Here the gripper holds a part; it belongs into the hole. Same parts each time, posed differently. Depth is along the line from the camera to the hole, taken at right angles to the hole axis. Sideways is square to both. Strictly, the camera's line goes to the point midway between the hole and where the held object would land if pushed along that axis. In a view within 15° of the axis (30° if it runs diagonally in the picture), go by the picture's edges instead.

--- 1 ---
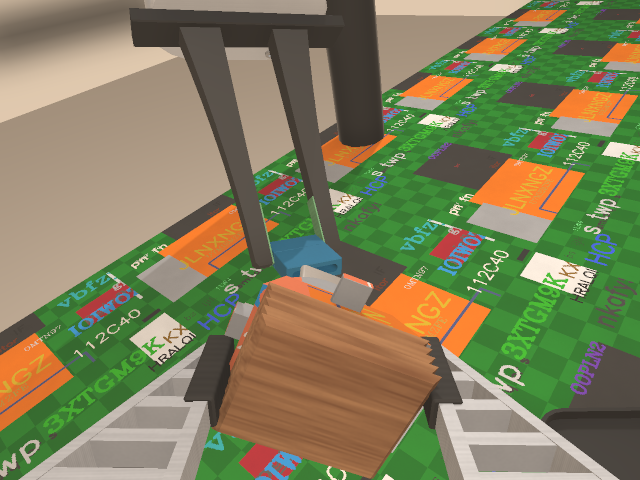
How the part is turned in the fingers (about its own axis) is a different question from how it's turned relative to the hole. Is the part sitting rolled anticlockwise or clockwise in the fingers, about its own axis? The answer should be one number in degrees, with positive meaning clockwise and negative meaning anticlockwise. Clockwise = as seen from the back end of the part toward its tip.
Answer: 23

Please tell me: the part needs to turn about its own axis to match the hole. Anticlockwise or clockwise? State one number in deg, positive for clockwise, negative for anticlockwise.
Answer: -23

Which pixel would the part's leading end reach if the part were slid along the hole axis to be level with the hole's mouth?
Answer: (314, 265)

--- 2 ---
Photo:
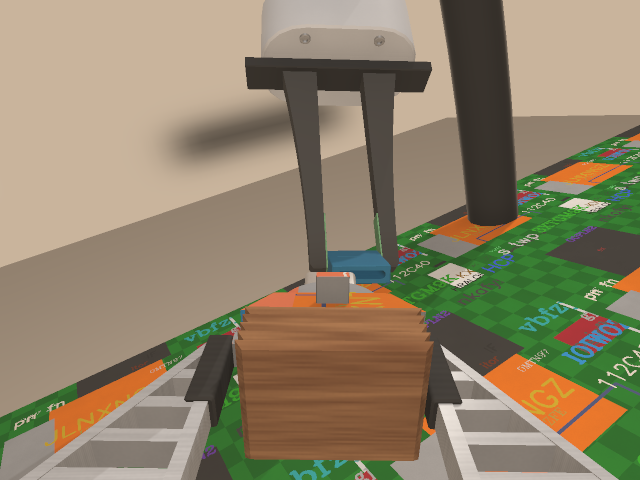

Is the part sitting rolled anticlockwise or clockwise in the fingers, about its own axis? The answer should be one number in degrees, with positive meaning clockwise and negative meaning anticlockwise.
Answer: 0

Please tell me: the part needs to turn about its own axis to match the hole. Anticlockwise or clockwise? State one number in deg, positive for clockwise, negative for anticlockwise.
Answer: 1

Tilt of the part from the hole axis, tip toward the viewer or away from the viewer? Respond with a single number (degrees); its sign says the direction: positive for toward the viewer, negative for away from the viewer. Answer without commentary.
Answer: 9

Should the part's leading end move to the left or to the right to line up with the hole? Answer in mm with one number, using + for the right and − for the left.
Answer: 9.7

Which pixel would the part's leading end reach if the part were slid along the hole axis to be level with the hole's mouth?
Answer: (328, 269)

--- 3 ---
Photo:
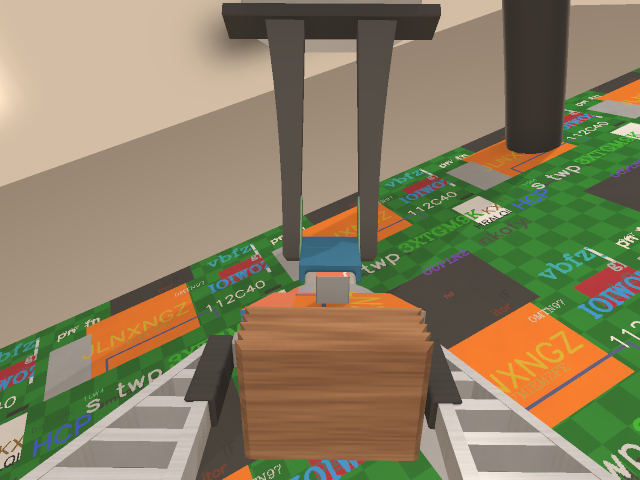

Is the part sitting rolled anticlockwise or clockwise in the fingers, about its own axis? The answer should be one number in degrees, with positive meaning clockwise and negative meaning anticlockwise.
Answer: 0

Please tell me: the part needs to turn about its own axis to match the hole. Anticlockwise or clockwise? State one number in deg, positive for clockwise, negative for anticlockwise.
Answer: 0

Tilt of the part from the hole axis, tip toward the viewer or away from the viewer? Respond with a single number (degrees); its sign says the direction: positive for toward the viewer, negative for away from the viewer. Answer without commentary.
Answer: 0

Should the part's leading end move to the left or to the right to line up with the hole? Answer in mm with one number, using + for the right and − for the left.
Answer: 0.0

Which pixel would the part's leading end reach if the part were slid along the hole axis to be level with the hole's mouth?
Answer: (330, 273)

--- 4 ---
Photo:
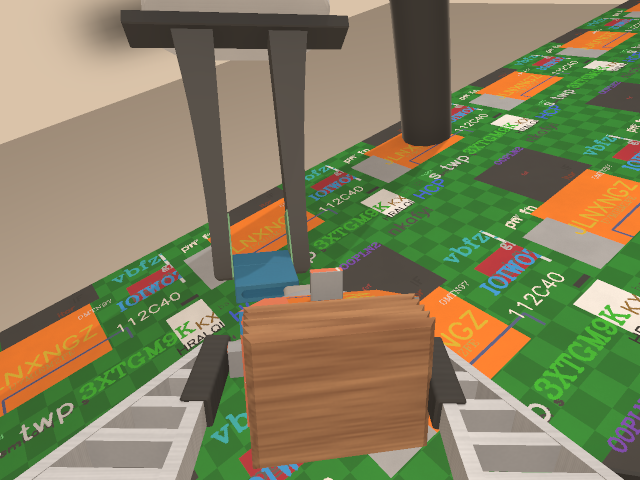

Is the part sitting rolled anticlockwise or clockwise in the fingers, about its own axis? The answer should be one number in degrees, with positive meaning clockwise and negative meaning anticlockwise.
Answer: -1

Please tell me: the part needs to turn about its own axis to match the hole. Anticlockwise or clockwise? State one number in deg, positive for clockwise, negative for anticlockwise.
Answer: 0

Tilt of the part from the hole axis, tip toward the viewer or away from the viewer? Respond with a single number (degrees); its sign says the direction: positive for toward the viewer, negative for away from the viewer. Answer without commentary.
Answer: -8

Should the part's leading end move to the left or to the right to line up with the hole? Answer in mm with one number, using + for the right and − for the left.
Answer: -13.3

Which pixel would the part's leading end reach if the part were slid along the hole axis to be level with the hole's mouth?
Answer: (307, 286)
